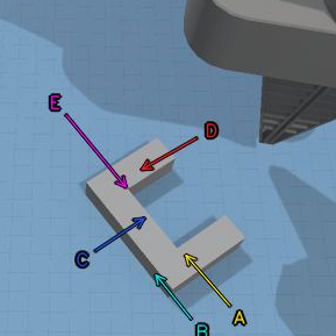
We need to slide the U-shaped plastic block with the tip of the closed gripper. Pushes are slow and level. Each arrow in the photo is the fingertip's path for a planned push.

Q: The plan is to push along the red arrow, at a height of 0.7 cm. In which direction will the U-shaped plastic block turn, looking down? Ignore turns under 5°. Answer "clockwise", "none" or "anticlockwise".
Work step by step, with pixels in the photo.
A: The push goes from (196, 138) to (142, 169).
In the photo, it goes mostly left.
The center of mass is at (155, 220).
The push's line passes above the center of mass.
Pushing left, above the center of mass, turns it counterclockwise.
Answer: anticlockwise
